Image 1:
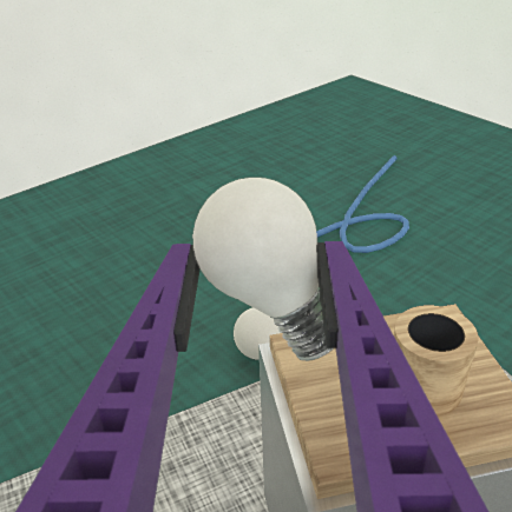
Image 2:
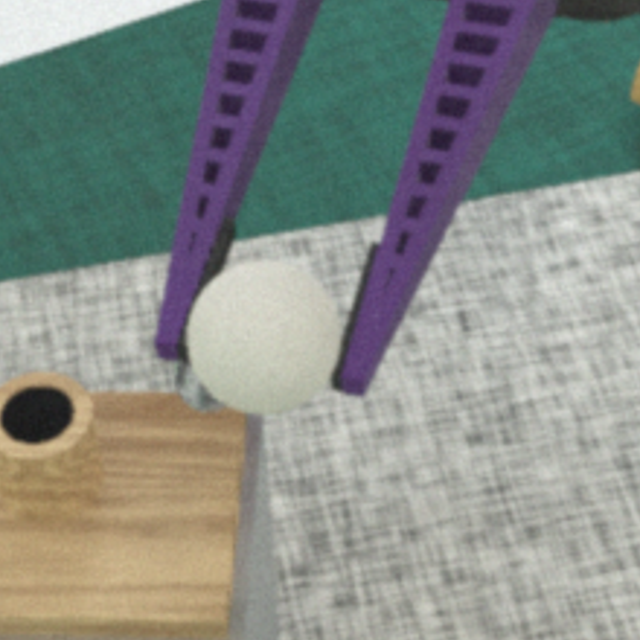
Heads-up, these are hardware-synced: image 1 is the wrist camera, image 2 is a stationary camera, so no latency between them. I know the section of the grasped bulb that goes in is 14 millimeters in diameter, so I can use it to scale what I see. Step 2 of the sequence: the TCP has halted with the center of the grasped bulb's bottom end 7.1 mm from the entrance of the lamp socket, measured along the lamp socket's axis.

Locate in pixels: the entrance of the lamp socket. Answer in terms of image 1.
(436, 331)

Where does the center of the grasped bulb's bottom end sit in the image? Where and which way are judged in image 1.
(321, 343)

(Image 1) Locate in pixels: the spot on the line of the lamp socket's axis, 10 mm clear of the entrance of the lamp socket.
(442, 303)

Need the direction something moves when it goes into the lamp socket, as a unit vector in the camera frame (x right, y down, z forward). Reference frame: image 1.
[0.01, 0.78, 0.63]

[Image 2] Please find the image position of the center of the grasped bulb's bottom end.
(204, 378)

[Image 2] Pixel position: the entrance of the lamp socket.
(37, 414)

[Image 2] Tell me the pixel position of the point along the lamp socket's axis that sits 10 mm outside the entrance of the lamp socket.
(30, 382)

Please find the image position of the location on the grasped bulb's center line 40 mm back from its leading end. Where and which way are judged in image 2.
(283, 323)

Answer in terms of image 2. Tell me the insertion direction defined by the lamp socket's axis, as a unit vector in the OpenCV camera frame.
[0.01, 0.71, 0.71]

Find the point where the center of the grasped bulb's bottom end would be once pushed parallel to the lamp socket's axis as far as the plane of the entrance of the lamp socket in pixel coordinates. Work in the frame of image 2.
(207, 401)

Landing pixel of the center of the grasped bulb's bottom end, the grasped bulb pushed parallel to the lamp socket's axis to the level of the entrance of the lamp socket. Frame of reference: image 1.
(320, 363)

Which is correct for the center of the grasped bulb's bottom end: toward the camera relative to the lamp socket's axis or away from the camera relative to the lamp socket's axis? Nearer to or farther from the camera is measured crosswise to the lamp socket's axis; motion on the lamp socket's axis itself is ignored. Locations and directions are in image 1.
toward

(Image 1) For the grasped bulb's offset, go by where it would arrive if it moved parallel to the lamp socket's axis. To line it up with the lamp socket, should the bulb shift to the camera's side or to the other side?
the other side

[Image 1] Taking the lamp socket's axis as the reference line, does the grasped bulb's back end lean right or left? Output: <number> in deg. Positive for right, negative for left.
-32.9

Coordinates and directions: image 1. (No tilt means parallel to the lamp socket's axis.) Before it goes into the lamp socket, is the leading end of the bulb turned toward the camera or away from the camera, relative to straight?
toward

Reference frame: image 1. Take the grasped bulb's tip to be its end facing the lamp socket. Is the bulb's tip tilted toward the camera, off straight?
Yes.

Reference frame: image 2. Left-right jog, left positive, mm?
33.2 mm
